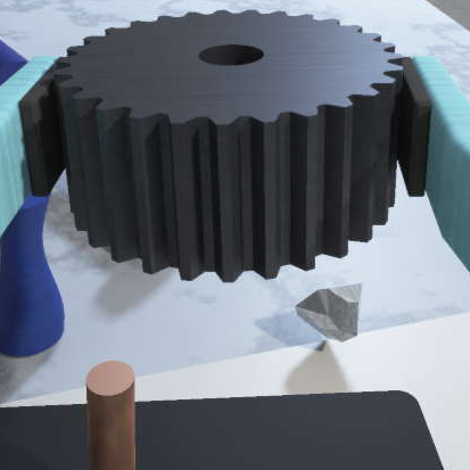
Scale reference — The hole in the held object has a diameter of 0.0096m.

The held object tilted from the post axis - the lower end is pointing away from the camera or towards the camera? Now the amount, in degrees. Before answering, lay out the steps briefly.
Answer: If it were straight, the held object would be seen about 60° from end-on
It's seen about 61° from end-on
Its upper end leans 61 - 60 = 1° away from the camera, so its lower end points towards the camera
So: 1° towards
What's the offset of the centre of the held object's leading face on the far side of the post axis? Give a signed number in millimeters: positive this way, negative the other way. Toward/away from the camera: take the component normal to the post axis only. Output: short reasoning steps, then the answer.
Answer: Lower end at [235, 185], post at [110, 377]
Gap along the axis ≈ 43.4 mm
Pushed straight on, it lands at [224, 399]
Its miss has a component of 27.2 px towards the camera
Scale that way ≈ 4.18 px/mm
Offset = 27.2 / 4.18 = 6.5 mm
So: -6.5
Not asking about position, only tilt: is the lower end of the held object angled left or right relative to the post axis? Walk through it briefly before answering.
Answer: Lower end at [235, 185]
20 mm back along its center line: [231, 64]
If it were straight, that would be at [241, 65]
The difference has a component of 9.7 px left
At about 6.84 px/mm, that's 9.7 / 6.84 = 1.4 mm
Its upper end leans asin(1.4 / 20) = 4° that way, so its lower end points right
So: Right
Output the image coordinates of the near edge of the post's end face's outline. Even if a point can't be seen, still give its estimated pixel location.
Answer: [108, 395]
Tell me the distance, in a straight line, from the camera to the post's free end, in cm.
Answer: 14.7 cm
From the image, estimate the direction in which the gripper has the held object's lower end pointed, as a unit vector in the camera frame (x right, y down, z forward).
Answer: [0.00, 0.93, 0.37]
